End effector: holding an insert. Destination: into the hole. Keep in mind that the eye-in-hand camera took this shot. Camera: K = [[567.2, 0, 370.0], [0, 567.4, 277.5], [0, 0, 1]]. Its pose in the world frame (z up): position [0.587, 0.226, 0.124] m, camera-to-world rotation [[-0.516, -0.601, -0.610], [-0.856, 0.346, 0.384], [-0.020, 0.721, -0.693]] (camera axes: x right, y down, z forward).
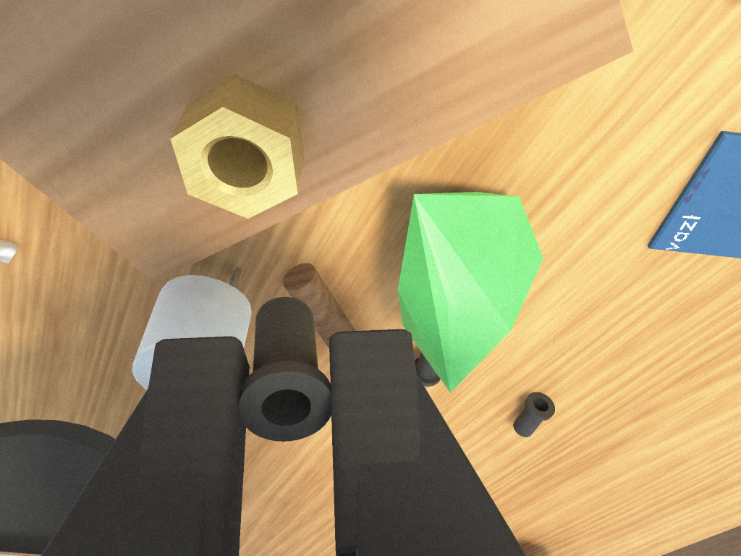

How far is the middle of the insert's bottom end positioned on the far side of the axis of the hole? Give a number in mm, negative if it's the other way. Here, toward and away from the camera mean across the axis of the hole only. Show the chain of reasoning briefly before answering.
Tip at (284, 320), hole at (236, 167)
Gap along the axis ≈ 22.1 mm
Pushed straight in, it lands at (300, 223)
Its miss has a component of 38.7 px away from the camera
Scale that way ≈ 4.62 px/mm
Offset = 38.7 / 4.62 = 8.4 mm
So: +8.4
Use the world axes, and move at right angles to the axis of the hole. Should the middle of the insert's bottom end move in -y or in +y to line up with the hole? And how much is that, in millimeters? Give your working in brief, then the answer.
Move right ≈ -12.3 mm, along [-0.75, -0.66, 0.00]
Move away from the camera ≈ -8.4 mm, along [-0.66, 0.75, 0.00]
y: -12.3 × -0.66 + -8.4 × 0.75 = 1.8 mm
So: 1.8 mm +y
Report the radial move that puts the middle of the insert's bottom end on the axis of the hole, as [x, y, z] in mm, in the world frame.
[14.8, 1.9, 0.0]
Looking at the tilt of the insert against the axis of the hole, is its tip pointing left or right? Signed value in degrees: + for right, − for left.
-4
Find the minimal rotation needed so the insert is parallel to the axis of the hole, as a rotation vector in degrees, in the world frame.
[-15, -8, 0]
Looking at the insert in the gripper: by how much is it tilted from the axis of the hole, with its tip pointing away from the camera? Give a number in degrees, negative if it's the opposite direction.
+17
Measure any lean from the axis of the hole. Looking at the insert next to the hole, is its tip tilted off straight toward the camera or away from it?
Its tip is tilted off away from the camera.
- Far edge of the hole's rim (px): (232, 190)
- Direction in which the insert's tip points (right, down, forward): [-0.14, -0.52, 0.84]
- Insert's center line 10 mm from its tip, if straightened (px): (275, 377)
